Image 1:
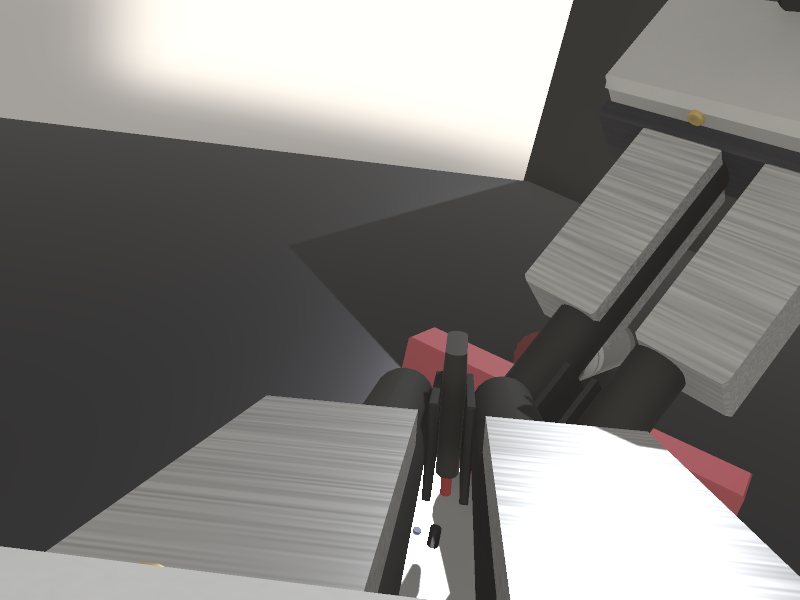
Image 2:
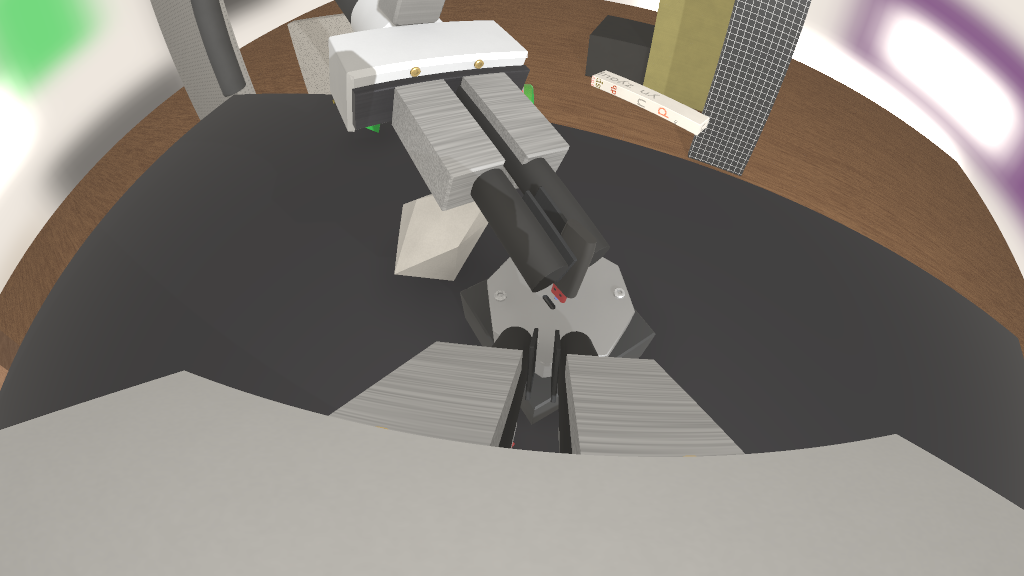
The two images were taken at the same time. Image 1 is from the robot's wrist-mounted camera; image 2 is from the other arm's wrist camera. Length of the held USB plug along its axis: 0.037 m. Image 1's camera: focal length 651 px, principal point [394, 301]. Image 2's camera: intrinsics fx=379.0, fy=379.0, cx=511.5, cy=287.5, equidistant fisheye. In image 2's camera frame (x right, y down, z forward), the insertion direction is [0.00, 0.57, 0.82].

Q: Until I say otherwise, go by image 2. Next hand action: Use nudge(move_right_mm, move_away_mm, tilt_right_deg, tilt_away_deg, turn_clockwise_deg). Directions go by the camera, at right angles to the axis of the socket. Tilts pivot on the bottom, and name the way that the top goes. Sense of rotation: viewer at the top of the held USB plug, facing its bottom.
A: nudge(-3.4, 3.3, -7, -7, 4)
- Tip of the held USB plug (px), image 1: [445, 486]
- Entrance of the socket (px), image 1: [434, 536]
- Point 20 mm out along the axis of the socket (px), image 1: [454, 465]
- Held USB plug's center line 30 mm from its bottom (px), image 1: [455, 370]
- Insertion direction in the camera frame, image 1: [-0.20, 0.91, 0.35]
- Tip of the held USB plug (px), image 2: [558, 296]
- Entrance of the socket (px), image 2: [549, 302]
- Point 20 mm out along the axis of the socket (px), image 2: [553, 275]
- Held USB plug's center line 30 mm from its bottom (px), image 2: [576, 244]
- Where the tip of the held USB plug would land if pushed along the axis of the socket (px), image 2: [555, 309]
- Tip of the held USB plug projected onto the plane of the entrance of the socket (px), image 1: [435, 522]
